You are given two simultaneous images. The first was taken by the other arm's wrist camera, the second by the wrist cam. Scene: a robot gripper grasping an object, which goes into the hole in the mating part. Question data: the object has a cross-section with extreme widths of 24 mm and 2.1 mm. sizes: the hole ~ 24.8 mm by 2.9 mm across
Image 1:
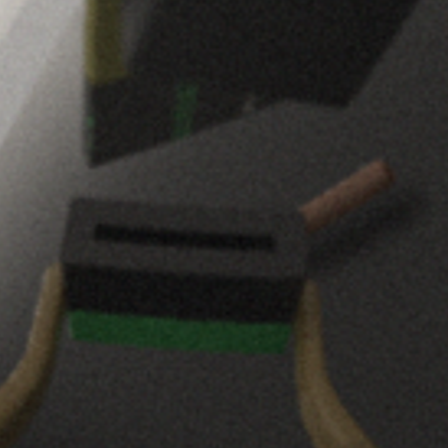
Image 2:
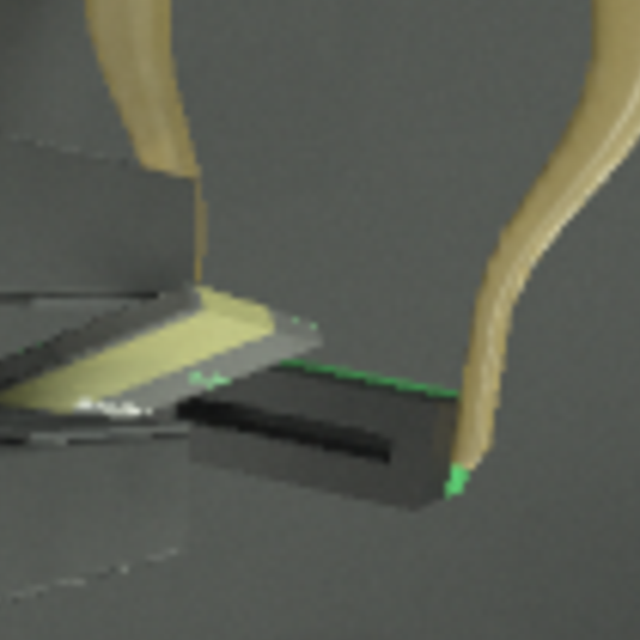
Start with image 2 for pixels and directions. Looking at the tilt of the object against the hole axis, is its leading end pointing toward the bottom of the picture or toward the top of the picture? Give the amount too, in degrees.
6° down
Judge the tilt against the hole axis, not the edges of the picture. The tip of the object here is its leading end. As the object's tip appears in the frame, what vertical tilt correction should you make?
Tip tilted up
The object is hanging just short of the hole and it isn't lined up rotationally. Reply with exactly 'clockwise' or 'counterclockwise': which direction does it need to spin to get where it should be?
clockwise
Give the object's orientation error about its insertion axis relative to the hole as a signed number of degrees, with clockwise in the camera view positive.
-31°
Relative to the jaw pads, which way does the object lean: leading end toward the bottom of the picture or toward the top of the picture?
down
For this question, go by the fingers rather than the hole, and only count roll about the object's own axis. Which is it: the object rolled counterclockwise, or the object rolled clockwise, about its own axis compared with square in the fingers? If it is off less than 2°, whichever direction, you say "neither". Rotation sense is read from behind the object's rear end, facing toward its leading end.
counterclockwise
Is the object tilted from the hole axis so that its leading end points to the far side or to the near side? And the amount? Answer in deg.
2° to the near side
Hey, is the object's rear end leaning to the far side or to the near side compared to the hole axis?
far side
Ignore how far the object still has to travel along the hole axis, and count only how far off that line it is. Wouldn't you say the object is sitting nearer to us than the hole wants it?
Yes
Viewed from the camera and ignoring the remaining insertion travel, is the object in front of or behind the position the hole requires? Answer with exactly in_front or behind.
in_front
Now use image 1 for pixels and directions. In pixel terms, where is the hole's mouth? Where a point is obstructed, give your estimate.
[185, 238]
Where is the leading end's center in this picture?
[190, 127]
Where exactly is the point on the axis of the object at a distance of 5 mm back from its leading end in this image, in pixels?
[195, 98]
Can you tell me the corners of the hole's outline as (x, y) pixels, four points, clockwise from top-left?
[97, 222], [275, 234], [275, 251], [94, 239]
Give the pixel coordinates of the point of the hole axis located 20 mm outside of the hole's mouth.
[192, 145]
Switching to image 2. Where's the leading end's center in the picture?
[204, 379]
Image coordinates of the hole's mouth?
[280, 427]
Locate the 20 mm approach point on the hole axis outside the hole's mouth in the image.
[222, 437]
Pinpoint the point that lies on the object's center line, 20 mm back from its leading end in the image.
[117, 362]
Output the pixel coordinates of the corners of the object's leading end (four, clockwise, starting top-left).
[90, 411], [316, 323], [323, 344], [96, 432]
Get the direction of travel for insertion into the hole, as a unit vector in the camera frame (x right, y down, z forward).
[0.32, 0.01, 0.95]
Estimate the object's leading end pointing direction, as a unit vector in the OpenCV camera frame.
[0.36, 0.11, 0.93]
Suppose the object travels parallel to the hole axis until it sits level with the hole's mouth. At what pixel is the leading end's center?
[292, 370]
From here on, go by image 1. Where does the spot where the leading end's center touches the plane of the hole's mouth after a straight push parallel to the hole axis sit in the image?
[180, 275]
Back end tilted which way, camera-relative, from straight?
Toward the camera.
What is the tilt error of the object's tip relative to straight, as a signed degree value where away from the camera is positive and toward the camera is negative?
+5°
